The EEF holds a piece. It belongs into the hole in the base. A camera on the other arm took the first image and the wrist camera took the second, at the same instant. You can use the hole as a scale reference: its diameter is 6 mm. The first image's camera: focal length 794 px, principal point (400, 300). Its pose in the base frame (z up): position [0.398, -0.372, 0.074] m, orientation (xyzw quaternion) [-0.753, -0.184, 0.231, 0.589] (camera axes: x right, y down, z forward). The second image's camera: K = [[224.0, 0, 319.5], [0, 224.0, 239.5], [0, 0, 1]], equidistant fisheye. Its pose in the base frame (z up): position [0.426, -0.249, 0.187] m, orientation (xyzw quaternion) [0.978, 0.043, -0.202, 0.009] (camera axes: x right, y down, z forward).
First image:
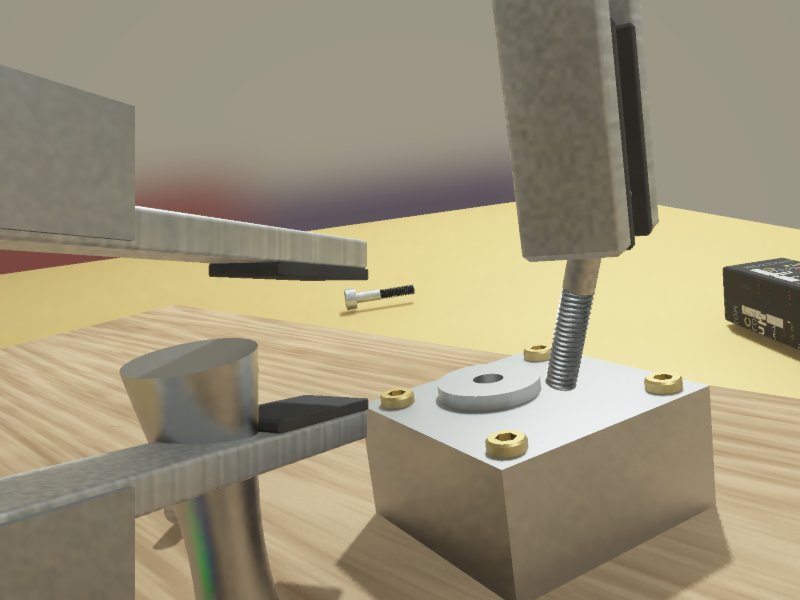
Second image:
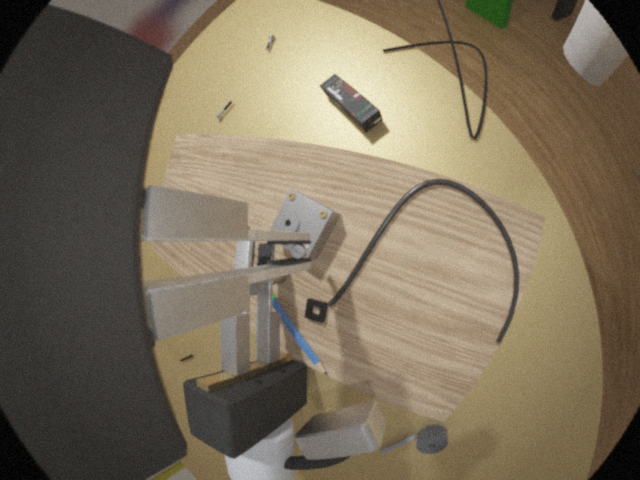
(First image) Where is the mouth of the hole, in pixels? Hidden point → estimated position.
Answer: (488, 378)
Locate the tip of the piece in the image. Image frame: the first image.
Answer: (560, 384)
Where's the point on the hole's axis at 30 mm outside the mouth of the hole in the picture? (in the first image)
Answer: (470, 224)
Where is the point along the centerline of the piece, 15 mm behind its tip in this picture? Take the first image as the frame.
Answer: (577, 295)
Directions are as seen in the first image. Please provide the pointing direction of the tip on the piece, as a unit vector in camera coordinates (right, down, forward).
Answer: [-0.10, 0.93, 0.36]
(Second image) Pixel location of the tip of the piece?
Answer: (306, 247)
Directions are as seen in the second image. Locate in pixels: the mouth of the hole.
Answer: (287, 222)
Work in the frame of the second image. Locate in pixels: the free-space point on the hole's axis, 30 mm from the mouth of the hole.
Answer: (266, 220)
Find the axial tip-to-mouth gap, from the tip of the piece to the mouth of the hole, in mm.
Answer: 6.8 mm
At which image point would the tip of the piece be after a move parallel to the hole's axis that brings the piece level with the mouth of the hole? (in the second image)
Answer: (310, 247)
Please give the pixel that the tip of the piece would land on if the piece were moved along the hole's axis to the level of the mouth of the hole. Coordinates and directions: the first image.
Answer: (564, 425)
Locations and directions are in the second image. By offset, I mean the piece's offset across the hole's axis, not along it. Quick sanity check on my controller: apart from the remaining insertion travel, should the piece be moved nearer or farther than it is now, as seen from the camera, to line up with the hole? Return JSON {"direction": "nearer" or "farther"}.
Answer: {"direction": "farther"}
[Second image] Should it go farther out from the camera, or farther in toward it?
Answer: Farther out from the camera, 22.3 mm.
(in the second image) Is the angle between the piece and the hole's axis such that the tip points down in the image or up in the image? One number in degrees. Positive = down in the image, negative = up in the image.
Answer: -2
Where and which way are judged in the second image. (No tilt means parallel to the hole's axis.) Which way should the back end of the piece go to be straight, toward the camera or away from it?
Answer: Away from the camera, by 16°.
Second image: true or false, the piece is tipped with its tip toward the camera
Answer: false
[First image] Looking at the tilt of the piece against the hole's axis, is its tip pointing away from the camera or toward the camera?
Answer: away
